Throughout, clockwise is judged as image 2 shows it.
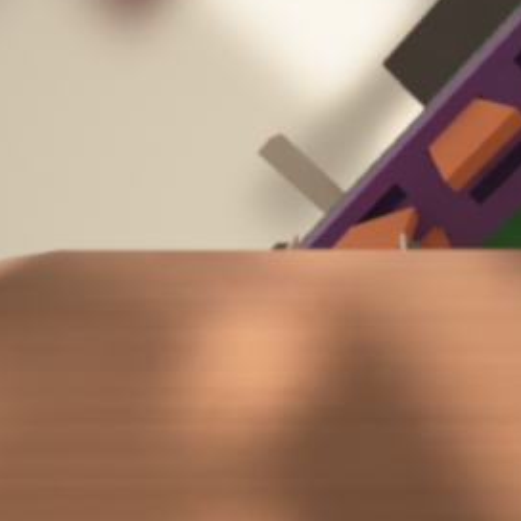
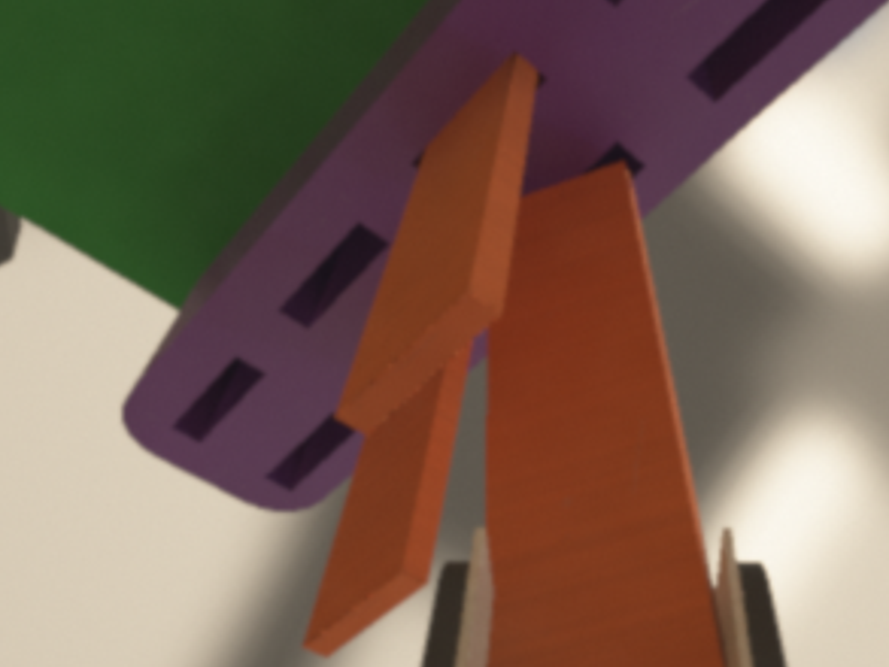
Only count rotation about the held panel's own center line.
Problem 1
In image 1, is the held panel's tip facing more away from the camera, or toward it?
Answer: away
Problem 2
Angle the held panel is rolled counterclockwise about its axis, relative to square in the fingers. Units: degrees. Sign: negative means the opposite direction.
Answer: 19
